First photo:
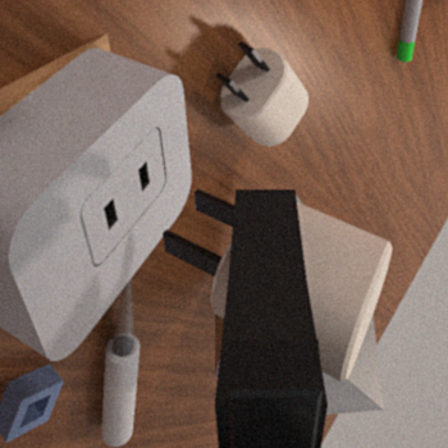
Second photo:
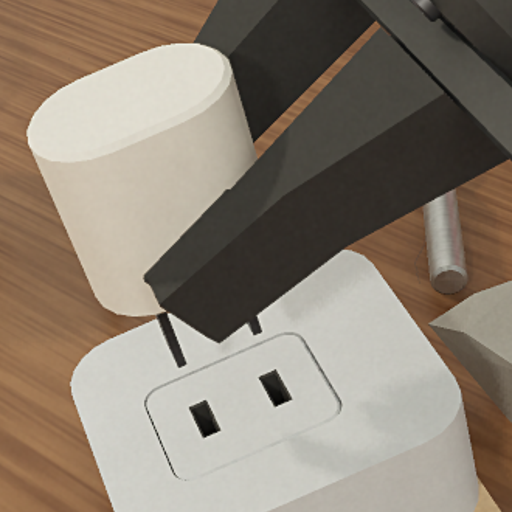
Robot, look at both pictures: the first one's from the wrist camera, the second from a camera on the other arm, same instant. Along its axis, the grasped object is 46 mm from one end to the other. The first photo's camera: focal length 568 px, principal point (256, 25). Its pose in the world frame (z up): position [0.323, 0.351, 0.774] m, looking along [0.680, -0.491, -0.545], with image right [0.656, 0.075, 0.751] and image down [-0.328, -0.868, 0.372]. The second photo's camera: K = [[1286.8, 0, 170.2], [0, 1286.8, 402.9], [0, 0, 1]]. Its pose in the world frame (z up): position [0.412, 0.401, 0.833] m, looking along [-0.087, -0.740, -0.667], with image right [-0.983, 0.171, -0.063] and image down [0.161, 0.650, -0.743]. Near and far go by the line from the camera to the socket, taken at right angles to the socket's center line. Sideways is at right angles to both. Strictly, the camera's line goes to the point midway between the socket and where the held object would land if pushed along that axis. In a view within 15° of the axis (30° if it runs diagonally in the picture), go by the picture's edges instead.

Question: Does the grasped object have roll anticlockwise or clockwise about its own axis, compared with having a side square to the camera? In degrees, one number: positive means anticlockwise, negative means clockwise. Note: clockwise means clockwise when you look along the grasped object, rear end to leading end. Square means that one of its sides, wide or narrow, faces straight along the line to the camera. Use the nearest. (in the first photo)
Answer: -30

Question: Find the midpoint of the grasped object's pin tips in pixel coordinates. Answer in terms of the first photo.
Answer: (180, 218)

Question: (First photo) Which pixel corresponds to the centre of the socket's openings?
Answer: (128, 194)

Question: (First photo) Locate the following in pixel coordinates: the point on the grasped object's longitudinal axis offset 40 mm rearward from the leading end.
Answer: (343, 296)

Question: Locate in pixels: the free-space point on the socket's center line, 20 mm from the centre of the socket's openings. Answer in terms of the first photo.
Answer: (198, 228)

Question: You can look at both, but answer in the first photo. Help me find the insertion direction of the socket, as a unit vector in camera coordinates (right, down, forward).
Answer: [-0.88, -0.26, 0.39]

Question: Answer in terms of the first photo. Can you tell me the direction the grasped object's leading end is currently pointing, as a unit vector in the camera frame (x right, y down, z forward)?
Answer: [-0.88, -0.27, 0.39]

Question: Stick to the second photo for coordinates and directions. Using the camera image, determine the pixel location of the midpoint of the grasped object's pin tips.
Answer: (214, 339)

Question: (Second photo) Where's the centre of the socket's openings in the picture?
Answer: (239, 403)

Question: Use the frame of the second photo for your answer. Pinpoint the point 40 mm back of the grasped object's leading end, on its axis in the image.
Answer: (139, 132)

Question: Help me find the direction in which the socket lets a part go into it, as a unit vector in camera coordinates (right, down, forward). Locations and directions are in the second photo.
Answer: [0.28, 0.67, 0.69]

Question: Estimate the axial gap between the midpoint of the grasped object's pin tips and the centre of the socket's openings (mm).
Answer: 15 mm

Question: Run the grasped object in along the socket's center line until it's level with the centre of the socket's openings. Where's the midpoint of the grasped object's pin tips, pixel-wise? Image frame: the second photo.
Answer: (238, 403)

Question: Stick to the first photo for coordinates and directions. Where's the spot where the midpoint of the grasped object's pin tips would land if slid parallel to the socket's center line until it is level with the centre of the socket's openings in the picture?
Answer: (128, 194)
